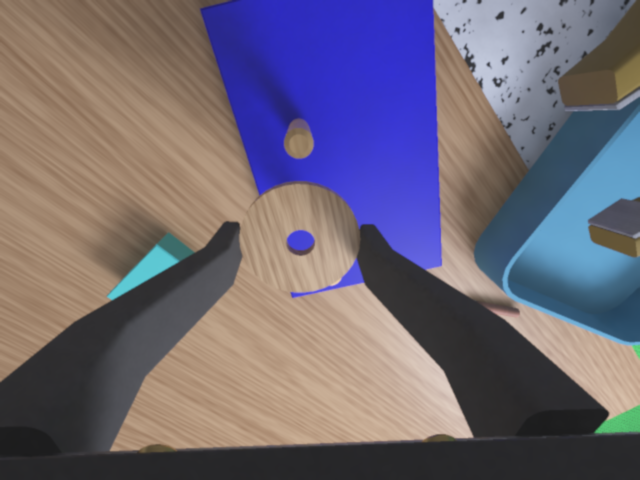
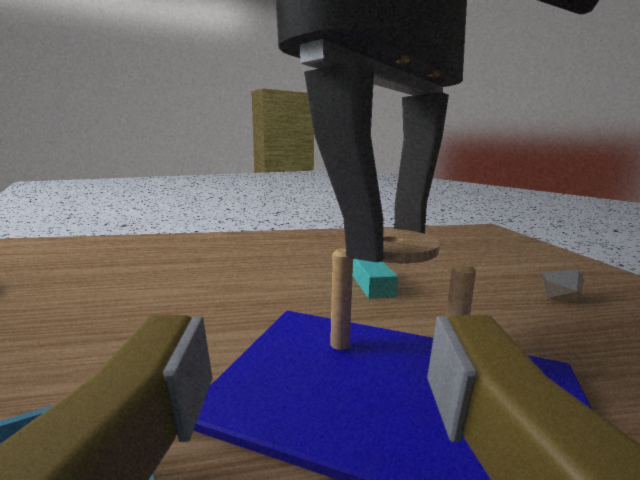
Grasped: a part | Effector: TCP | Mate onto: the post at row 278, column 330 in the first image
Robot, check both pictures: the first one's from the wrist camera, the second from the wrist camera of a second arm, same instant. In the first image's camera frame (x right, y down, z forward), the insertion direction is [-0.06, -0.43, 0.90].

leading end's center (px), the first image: x=300, y=237
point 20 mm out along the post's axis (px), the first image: x=336, y=311
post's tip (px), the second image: x=343, y=250
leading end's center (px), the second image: x=390, y=248
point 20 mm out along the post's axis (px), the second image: x=344, y=207
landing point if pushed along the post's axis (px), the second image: x=390, y=251
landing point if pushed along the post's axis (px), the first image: x=300, y=236
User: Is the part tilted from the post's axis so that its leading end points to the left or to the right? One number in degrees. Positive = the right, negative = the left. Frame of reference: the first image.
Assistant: 0.0
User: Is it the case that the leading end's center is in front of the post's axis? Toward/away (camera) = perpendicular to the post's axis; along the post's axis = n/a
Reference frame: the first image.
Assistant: yes
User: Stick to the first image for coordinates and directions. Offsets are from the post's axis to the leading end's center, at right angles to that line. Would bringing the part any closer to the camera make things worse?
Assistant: Yes
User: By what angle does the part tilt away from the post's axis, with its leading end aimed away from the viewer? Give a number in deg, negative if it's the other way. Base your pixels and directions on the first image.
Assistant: 0.0
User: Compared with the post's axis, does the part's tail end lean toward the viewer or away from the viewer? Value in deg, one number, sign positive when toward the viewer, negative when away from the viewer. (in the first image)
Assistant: 0.0
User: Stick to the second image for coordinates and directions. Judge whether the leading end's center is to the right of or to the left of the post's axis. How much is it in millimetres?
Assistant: 21.6 mm right
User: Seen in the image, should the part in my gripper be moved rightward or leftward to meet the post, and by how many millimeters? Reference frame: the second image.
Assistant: Leftward, 21.6 mm
